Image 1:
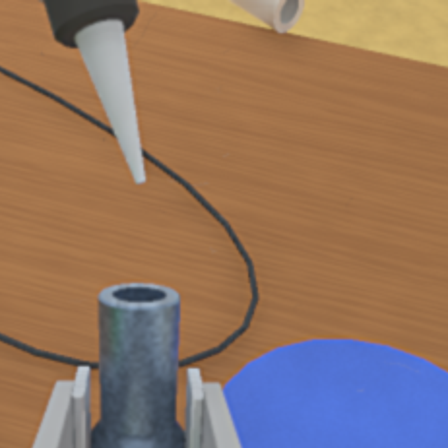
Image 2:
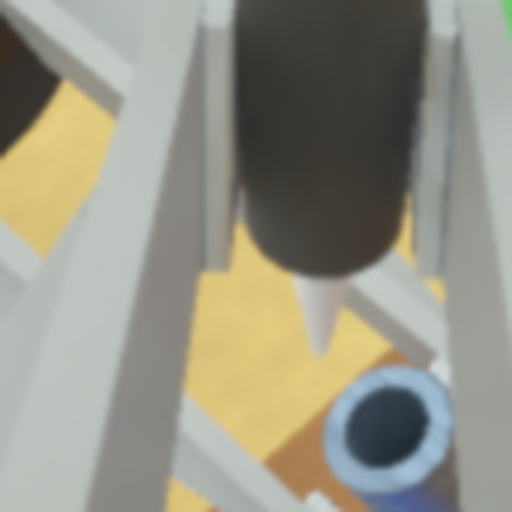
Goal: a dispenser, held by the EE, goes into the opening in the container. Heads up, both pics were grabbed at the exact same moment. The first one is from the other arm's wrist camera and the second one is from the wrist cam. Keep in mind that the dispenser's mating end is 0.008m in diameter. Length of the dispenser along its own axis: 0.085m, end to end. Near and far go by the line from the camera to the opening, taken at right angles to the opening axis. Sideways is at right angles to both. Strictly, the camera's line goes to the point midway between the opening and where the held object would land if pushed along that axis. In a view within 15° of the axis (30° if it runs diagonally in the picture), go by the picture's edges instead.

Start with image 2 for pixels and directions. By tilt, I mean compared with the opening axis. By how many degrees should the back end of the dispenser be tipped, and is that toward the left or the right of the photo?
19.2°, toward the left.
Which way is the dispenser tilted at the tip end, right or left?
Left
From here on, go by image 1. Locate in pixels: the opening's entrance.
(139, 294)
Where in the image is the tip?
(141, 182)
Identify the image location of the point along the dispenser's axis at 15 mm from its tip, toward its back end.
(114, 89)
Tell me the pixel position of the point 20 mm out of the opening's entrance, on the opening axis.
(140, 177)
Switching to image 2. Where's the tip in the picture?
(319, 348)
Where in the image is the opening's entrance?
(386, 426)
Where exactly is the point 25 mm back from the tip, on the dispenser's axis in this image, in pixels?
(324, 209)
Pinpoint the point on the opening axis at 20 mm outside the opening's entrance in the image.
(316, 344)
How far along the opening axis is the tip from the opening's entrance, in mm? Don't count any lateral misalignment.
19.2 mm
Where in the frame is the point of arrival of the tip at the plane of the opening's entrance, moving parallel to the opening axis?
(386, 427)
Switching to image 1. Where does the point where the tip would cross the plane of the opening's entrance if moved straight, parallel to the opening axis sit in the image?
(139, 294)
